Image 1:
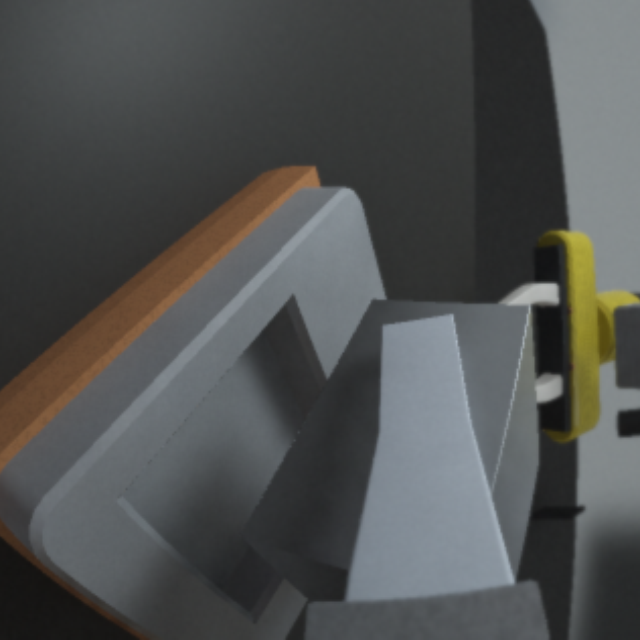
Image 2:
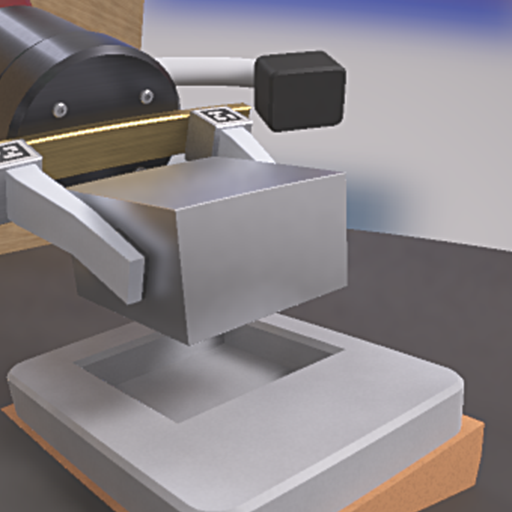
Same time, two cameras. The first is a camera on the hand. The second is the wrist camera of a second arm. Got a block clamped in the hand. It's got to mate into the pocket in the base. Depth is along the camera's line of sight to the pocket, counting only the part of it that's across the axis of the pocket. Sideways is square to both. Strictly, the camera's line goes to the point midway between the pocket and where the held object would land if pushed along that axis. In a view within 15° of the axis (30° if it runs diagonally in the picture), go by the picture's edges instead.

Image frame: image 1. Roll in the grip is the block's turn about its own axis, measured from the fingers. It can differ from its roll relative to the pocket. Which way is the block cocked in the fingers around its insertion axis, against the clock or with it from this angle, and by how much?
Against the clock, 2.3°

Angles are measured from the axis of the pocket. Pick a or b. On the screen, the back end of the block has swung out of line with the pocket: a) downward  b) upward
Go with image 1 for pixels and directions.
b

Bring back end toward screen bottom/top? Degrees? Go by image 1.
Toward screen bottom, 2.9°

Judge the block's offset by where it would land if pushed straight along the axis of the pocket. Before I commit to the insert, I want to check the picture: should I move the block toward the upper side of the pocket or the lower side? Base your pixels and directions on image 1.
Move it toward the lower side in the picture.

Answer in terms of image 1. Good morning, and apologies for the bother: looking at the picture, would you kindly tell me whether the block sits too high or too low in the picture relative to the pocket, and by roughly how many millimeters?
Too high, by 5 mm

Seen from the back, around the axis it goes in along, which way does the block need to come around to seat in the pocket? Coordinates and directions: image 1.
Clockwise

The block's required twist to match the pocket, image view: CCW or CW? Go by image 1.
CW
